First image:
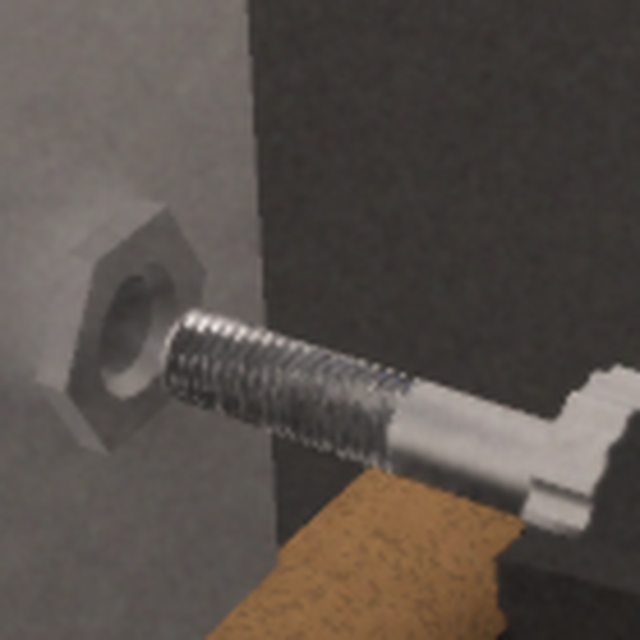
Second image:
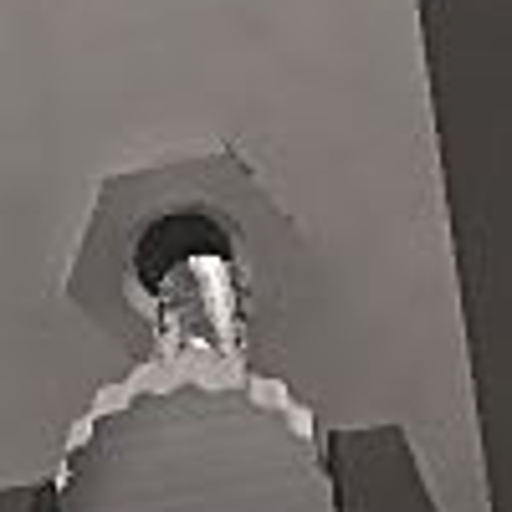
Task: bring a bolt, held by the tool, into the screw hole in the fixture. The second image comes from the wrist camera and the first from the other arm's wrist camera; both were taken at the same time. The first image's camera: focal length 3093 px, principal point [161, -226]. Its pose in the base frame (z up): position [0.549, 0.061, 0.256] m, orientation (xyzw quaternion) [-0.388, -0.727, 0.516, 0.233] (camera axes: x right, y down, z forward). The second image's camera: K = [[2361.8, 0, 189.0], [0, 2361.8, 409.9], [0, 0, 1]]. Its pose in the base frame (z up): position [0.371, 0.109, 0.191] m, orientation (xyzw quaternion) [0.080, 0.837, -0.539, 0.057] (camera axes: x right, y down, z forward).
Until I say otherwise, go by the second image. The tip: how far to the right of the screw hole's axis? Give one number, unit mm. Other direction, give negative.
0.7

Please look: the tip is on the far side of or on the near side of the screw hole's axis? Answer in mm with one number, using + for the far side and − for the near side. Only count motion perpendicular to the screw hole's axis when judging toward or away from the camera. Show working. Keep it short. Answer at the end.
The second image: tip at [204, 296], screw hole at [185, 265]
The first image: tip at [187, 353], screw hole at [138, 329]
Let g be the gap along the axis, d the offset away from the second image's camera, and s the offset to the right in the second image
s ≈ 0.7 mm
In the second image it looks 3.0 mm out along the axis: 0.36 g + 0.93 d = 3.0
In the first image it looks 4.5 mm out along the axis: 0.86 g + 0.35 d + 0.37 s = 4.5
Solving: g = 4.3 mm, d = 1.6 mm
Answer: 1.6

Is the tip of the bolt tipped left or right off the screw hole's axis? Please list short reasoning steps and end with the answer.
Tip at [204, 296]
30 mm back along its center line: [198, 425]
If it were straight, that would be at [252, 439]
The difference has a component of 46.0 px left
At about 13.5 px/mm, that's 46.0 / 13.5 = 3.4 mm
Its rear end leans asin(3.4 / 30) = 7° that way, so its tip points right
Answer: Right

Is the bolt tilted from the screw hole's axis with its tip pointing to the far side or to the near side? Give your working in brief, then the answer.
Tip at [204, 296]
30 mm back along its center line: [198, 425]
If it were straight, that would be at [252, 439]
The difference has a component of 28.7 px to the near side
At about 12.21 px/mm, that's 28.7 / 12.21 = 2.4 mm
Its rear end leans asin(2.4 / 30) = 5° that way, so its tip points to the far side
Answer: Far side
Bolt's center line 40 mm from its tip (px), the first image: [582, 485]
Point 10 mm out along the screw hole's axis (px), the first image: [237, 359]
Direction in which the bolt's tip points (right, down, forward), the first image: [-0.75, -0.13, 0.65]
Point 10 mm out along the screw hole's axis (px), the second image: [199, 306]
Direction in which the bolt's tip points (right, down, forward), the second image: [0.02, -0.36, 0.93]
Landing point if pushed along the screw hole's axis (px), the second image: [198, 278]
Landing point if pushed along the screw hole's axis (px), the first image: [145, 340]

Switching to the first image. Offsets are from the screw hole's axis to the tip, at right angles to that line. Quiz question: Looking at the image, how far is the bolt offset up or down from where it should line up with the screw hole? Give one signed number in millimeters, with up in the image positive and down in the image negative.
-0.7 mm
